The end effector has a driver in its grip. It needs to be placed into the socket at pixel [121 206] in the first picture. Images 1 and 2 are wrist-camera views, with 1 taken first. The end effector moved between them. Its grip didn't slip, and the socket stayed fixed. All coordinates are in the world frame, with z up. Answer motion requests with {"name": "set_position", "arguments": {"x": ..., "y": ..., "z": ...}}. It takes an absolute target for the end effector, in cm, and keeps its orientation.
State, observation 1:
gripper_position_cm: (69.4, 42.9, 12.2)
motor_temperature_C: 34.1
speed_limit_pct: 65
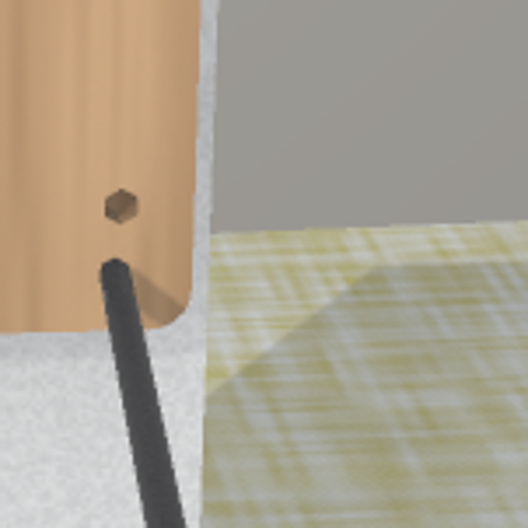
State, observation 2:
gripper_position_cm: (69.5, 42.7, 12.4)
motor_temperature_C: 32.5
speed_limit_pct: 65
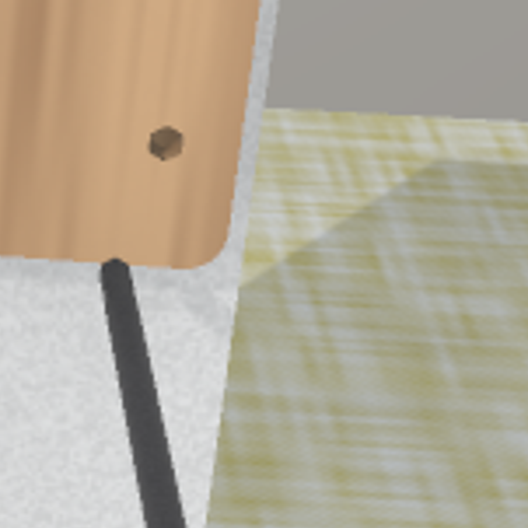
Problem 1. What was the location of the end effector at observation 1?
(69.4, 42.9, 12.2)
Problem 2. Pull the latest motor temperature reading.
32.5 C
